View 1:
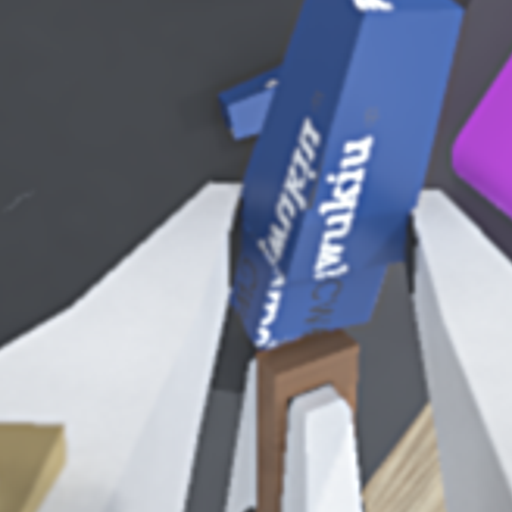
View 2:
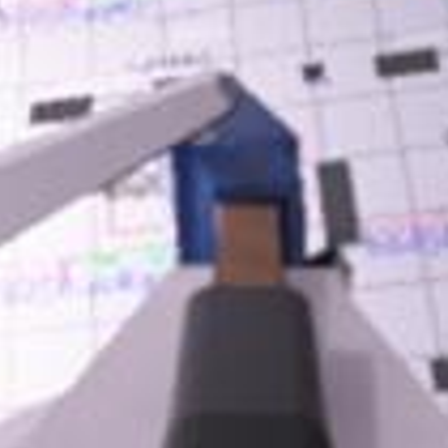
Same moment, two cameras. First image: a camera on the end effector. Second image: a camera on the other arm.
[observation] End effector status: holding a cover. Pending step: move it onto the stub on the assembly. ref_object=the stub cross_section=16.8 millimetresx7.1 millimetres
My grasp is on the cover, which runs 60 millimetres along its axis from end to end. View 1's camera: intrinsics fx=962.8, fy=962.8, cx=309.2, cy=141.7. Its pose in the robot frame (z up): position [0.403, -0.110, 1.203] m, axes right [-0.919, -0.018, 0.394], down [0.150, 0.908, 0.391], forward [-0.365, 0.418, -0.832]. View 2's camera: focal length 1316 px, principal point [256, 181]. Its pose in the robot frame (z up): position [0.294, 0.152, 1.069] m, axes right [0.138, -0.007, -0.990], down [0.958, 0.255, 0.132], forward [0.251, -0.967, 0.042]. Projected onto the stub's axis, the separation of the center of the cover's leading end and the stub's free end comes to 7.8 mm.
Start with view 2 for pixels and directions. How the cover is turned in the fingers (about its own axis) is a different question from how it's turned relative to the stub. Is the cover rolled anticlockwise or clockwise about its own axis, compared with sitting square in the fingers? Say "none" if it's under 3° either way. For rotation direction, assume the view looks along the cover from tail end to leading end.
anticlockwise
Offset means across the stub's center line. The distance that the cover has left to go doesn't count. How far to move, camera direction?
1 mm toward the camera.
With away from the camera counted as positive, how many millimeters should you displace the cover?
-1 mm
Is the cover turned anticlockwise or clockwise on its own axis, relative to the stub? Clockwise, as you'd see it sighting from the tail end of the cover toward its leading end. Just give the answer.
clockwise
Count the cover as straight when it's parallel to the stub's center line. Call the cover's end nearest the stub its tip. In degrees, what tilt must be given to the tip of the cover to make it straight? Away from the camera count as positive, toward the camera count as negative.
-7°
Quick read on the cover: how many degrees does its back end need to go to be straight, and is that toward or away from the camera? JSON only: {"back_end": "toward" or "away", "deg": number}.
{"back_end": "away", "deg": 7}
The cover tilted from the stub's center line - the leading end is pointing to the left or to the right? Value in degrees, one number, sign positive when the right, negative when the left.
11
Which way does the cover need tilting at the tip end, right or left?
Left
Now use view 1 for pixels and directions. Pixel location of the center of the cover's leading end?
[297, 308]
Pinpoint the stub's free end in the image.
[307, 348]
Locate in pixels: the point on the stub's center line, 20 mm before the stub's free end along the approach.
[310, 249]
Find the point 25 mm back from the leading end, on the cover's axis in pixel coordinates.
[331, 189]
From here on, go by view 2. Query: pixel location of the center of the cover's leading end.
[261, 259]
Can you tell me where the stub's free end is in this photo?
[248, 270]
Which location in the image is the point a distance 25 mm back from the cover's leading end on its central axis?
[228, 191]
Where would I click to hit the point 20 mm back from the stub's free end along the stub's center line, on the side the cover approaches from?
[249, 225]
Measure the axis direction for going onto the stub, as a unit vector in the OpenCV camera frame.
[0.00, 0.25, -0.97]
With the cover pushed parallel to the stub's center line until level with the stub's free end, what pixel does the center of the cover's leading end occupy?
[261, 278]
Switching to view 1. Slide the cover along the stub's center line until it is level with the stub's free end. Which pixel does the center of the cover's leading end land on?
[297, 345]
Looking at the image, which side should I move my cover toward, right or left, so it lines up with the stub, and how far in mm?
Right, 2 mm
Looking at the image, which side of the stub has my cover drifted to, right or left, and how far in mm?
Left, 2 mm
